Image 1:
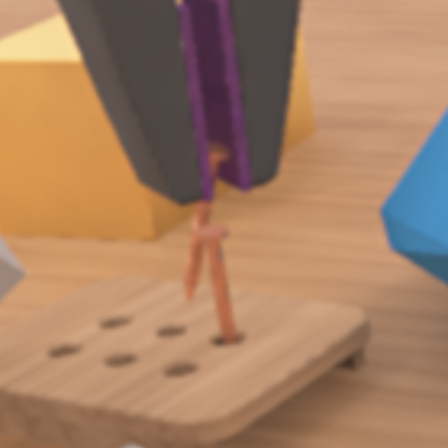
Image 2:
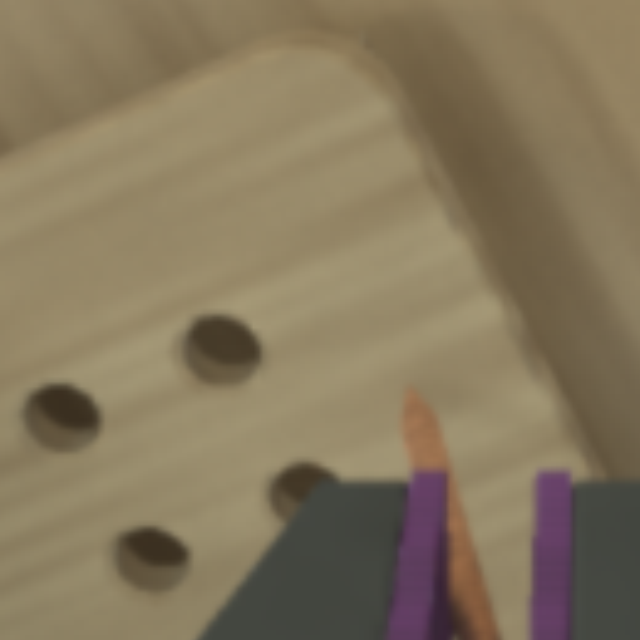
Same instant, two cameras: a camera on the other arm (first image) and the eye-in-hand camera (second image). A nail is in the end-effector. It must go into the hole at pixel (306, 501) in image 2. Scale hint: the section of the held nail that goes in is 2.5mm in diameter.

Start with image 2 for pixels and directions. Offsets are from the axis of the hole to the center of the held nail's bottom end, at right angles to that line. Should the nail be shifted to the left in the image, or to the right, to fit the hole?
It should be shifted to the left.
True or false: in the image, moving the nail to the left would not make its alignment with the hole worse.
True
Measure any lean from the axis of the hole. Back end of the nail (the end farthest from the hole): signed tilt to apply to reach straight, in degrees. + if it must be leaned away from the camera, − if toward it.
-6°
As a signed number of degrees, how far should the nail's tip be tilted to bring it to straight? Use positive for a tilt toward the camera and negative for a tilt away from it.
-6°
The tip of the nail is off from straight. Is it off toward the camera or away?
toward
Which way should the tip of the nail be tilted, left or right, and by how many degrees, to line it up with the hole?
Right, 17 degrees
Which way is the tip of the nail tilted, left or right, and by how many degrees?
Left, 17 degrees
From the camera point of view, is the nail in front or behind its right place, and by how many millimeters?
In front, 10 mm
